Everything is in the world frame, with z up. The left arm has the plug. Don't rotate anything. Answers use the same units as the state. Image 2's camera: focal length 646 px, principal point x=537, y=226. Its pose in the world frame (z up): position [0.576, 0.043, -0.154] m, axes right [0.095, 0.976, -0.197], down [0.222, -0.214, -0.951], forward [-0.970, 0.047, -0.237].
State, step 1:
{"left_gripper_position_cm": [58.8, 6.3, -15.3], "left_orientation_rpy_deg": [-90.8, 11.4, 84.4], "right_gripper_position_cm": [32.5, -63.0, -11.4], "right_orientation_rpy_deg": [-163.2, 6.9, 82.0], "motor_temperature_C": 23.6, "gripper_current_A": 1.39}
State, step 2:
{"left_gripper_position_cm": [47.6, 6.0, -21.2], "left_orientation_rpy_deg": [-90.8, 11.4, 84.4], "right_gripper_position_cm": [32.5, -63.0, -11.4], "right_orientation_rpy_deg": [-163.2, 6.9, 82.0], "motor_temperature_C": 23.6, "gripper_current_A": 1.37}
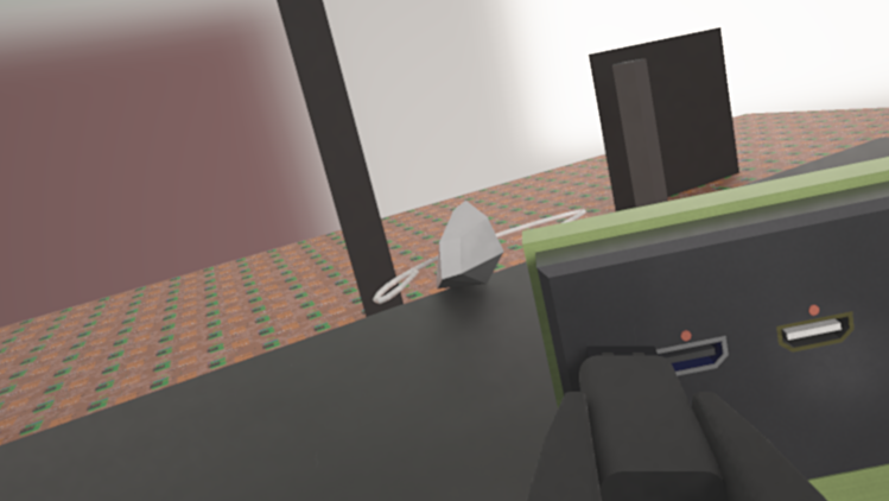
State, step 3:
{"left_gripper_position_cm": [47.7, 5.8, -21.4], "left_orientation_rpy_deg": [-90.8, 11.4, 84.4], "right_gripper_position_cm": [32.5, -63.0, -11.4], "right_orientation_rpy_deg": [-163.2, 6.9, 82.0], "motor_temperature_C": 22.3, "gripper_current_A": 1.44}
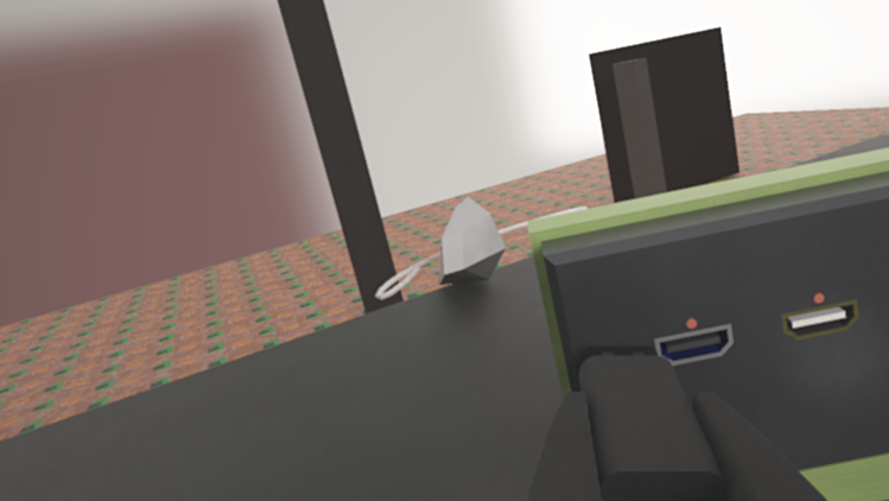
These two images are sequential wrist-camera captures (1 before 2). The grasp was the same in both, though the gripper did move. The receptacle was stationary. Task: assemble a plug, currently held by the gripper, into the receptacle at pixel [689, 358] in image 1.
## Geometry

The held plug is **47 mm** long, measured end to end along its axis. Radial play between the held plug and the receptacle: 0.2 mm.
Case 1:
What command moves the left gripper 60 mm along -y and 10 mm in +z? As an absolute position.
[47.7, -0.2, -20.4]
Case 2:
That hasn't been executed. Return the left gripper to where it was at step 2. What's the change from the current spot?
[-0.1, 0.2, 0.2]
